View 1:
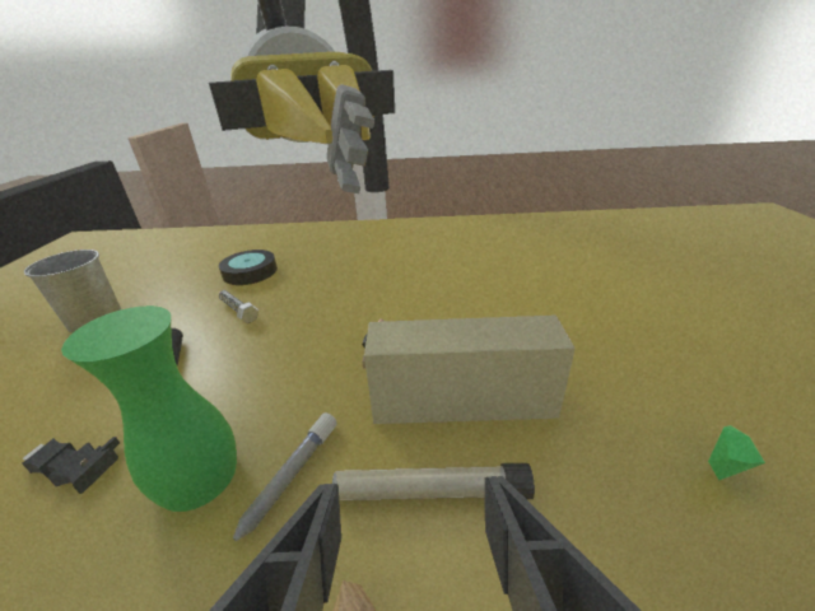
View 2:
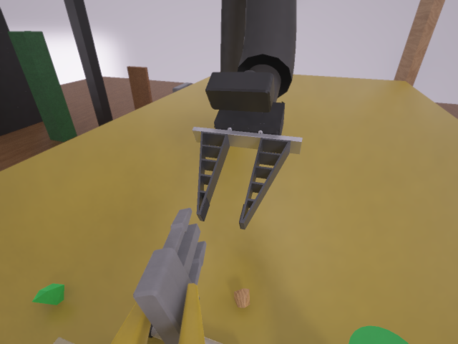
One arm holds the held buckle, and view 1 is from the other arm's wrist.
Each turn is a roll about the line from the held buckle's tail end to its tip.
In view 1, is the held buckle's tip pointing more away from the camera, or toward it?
Toward

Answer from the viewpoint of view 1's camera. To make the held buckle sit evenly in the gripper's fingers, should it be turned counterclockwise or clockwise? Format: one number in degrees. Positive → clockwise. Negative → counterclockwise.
-17.5

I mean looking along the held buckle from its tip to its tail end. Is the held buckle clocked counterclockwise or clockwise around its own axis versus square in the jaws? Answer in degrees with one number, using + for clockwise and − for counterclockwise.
17.5

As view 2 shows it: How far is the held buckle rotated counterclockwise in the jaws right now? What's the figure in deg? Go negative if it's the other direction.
17.5
